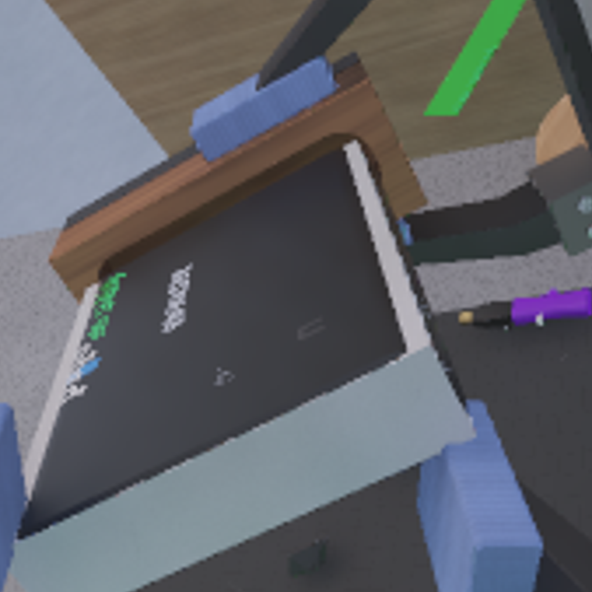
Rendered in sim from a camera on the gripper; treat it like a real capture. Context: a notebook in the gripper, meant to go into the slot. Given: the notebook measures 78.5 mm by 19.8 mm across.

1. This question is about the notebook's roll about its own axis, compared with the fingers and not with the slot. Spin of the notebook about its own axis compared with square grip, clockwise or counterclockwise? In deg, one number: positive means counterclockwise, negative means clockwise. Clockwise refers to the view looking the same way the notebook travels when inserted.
29.3
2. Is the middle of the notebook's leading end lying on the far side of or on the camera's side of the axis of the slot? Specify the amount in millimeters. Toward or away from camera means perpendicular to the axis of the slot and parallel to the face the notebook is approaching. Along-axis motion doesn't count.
0 mm
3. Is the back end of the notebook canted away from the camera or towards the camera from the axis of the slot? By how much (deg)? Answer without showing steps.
0.0°
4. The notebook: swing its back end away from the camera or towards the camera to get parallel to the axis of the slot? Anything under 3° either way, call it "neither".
neither
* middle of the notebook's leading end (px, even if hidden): (235, 246)
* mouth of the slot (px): (235, 233)
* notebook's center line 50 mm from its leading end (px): (233, 335)
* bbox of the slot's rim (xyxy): [98, 133, 378, 322]
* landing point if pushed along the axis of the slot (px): (236, 233)
